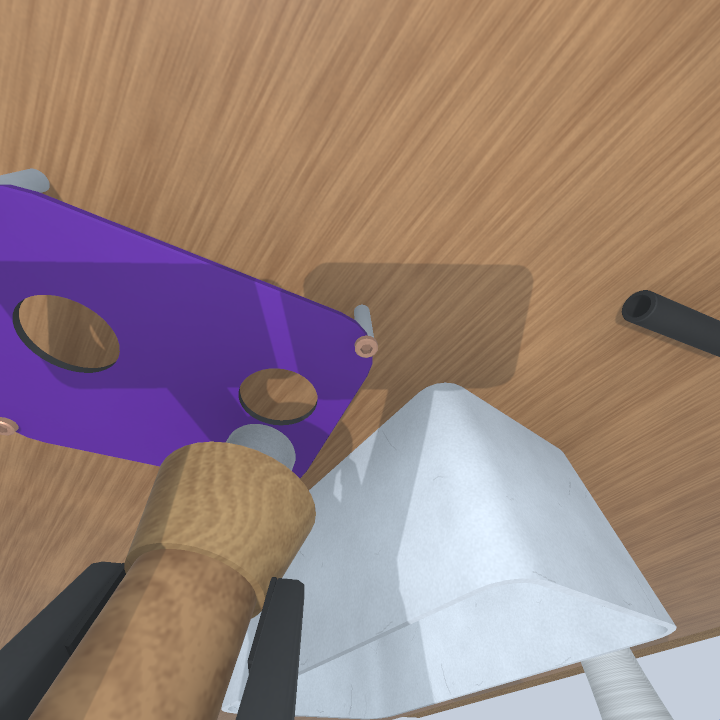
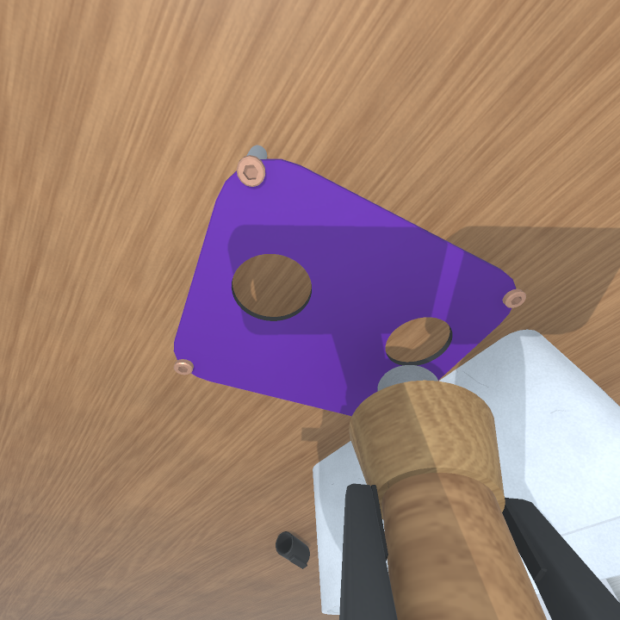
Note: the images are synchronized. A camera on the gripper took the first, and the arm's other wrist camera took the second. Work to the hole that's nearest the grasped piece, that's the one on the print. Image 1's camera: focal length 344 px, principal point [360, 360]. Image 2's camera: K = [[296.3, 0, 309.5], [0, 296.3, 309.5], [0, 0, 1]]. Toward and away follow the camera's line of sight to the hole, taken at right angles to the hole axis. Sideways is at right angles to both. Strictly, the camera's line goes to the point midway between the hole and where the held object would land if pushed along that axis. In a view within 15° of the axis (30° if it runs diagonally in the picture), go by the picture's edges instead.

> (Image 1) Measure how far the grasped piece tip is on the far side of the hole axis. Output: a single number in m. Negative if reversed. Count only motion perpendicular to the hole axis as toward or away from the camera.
0.0120
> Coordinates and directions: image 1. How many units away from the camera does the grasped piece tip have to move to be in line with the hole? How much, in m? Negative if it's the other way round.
-0.0120
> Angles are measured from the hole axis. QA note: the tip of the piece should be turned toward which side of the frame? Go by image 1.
Left
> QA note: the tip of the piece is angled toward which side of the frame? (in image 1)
Right
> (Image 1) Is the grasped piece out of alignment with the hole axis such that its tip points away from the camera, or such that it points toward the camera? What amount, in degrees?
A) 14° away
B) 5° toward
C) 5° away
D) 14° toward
C
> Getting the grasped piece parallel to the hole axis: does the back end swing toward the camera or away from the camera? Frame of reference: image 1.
away
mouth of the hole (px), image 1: [278, 398]
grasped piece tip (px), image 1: [262, 449]
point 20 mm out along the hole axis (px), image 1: [268, 452]
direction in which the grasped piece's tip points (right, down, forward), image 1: [0.11, -0.49, 0.87]
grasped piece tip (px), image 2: [407, 387]
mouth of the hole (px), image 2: [418, 343]
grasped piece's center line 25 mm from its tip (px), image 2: [423, 452]
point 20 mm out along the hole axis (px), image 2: [442, 389]
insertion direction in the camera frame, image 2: [-0.06, -0.60, 0.80]
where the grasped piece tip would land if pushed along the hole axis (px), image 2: [398, 365]
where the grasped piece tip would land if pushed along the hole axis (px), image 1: [267, 424]
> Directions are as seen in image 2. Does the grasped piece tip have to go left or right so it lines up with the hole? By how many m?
0.0095 m right
